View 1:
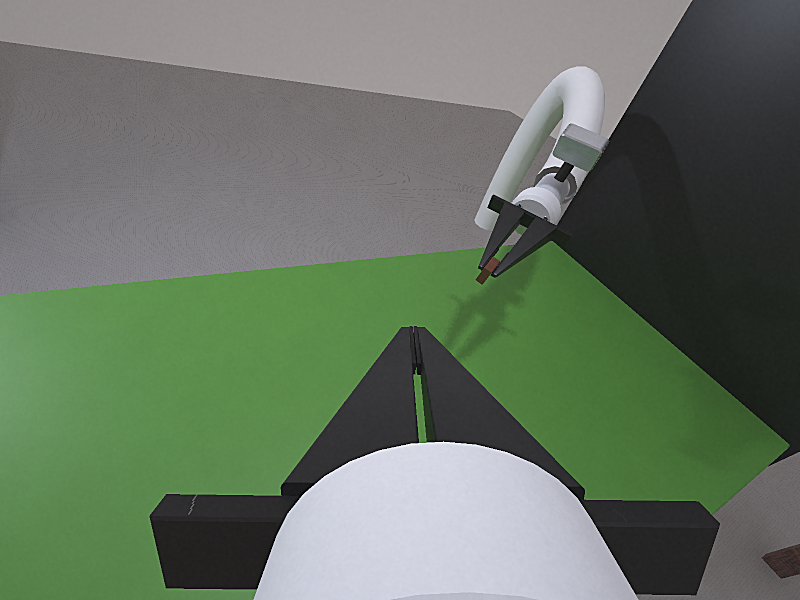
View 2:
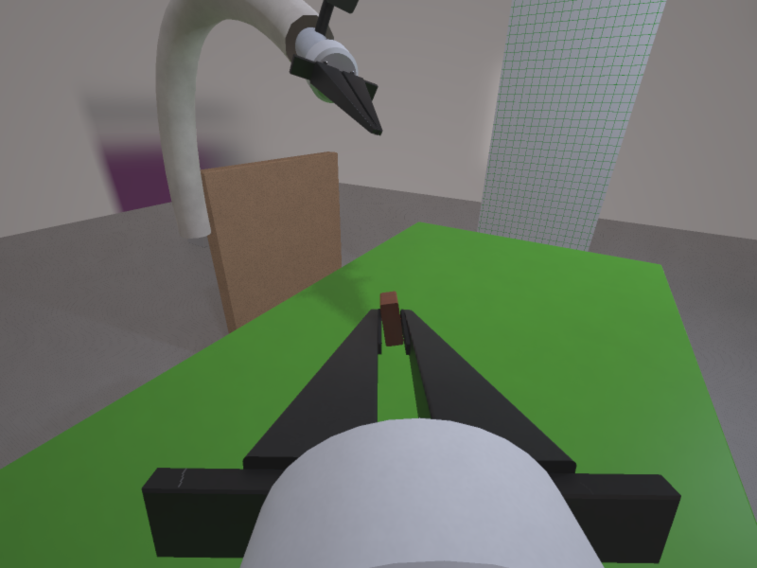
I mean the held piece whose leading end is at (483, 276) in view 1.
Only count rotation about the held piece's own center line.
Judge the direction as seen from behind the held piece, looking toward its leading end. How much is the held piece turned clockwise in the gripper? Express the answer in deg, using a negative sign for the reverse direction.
-9
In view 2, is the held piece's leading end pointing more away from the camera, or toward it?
Away
